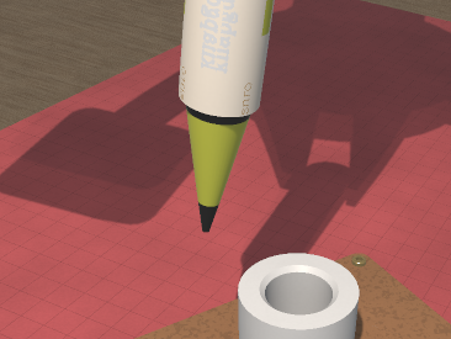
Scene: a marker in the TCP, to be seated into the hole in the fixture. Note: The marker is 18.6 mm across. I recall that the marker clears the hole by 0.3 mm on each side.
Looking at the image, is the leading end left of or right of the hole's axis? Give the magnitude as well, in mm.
Left, 25.0 mm
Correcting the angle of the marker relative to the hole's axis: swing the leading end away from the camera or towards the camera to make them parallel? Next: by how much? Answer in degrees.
Towards, 1°
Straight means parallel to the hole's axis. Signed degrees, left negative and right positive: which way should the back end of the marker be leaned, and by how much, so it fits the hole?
-7°
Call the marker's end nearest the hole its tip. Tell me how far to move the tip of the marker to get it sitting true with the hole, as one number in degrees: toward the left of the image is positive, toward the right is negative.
-7°
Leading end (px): (205, 230)
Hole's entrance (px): (299, 288)
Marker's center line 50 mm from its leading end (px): (224, 50)
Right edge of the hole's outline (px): (333, 288)
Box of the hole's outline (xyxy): [265, 268, 333, 311]
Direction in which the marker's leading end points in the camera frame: [-0.22, 0.78, 0.58]
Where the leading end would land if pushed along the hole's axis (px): (208, 283)
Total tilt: 7°
